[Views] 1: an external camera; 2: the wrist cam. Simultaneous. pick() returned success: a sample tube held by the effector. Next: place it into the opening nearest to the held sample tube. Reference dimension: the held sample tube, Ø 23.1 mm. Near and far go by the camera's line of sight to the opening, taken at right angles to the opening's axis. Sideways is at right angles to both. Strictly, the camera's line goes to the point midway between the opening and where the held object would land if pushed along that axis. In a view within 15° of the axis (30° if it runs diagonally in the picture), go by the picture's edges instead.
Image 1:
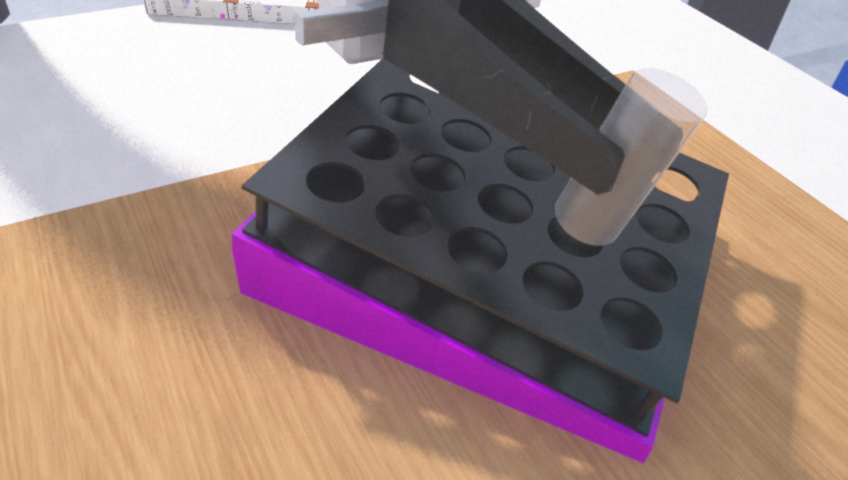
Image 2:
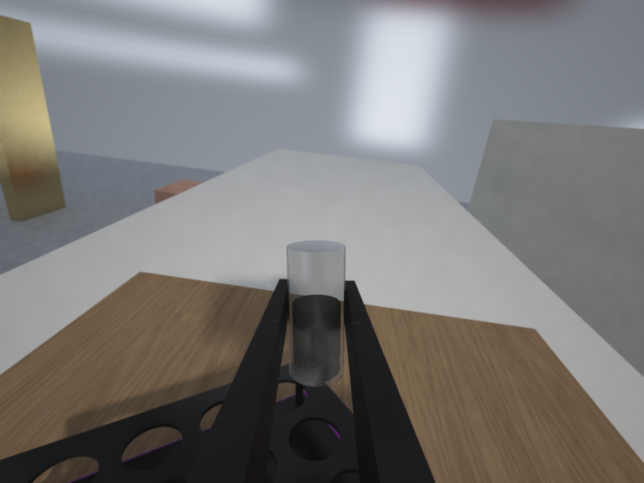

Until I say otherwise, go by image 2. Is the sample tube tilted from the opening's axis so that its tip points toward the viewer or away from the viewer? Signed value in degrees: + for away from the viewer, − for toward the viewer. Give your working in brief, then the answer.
If it were straight, the sample tube would be seen about 53° from end-on
It's seen about 58° from end-on
Its back end leans 58 - 53 = 5° away from the viewer, so its tip points toward the viewer
=> -5
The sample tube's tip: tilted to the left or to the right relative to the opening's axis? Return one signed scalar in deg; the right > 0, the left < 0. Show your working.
Tip at (316, 371)
50 mm back along its center line: (316, 256)
If it were straight, that would be at (320, 258)
The difference has a component of 4.3 px to the left
At about 2.58 px/mm, that's 4.3 / 2.58 = 1.7 mm
Its back end leans asin(1.7 / 50) = 2° that way, so its tip points to the right
=> 2
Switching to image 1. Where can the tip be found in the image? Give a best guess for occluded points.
(585, 220)
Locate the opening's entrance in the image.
(553, 285)
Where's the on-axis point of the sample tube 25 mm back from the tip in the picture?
(620, 168)
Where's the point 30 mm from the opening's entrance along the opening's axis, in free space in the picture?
(581, 230)
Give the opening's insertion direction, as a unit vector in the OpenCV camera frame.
[-0.19, 0.67, 0.72]
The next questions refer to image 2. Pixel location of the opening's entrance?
(314, 437)
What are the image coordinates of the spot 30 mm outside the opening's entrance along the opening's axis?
(316, 380)
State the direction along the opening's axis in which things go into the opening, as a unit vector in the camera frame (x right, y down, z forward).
[-0.03, 0.96, 0.26]
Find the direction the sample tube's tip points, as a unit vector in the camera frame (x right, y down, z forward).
[0.00, 0.98, 0.19]
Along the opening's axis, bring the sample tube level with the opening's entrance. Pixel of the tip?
(314, 437)
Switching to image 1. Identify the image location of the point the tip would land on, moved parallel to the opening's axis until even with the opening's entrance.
(552, 284)
